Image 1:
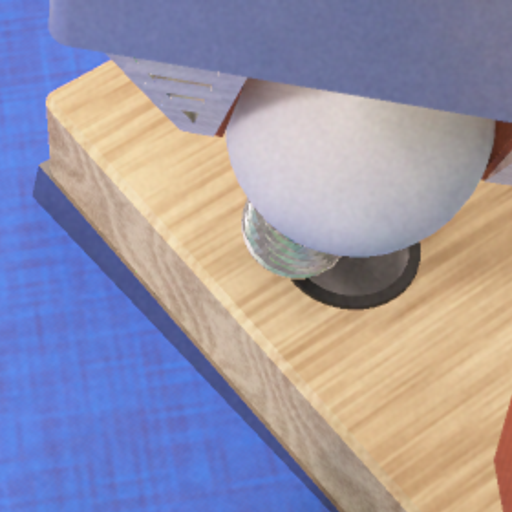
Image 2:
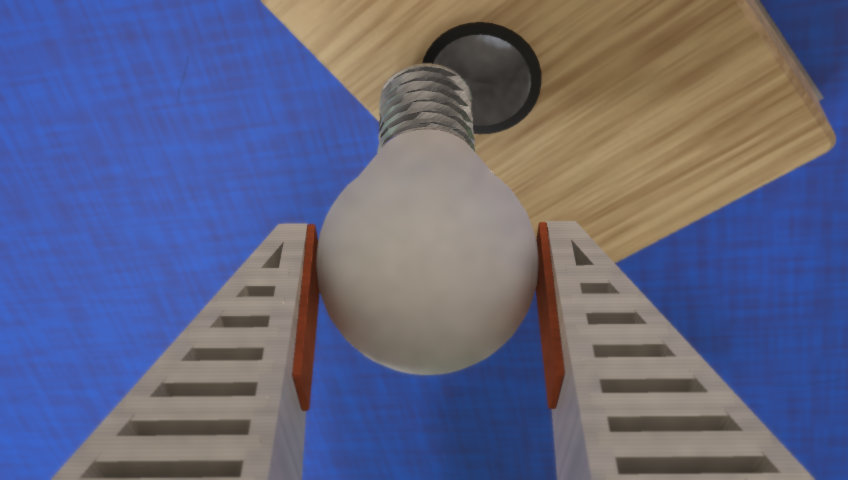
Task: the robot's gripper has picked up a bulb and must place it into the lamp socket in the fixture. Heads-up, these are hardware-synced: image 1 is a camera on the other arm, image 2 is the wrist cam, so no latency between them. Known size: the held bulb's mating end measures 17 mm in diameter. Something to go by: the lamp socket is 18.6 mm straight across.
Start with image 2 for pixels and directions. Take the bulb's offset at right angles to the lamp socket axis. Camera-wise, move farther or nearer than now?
Nearer
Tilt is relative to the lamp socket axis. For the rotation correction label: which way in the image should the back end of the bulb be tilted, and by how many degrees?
Left, 9°
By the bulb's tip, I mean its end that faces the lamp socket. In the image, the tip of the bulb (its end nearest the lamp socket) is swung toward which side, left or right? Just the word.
left
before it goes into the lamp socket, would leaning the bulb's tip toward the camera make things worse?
yes
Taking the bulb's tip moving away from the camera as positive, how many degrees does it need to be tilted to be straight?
12°
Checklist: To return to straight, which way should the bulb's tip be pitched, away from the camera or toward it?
The tip should be pitched 12° away from the camera.
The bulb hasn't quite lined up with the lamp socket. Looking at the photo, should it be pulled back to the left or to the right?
It should be pulled back to the right.
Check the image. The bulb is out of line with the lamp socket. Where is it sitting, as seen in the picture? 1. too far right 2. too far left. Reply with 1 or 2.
2
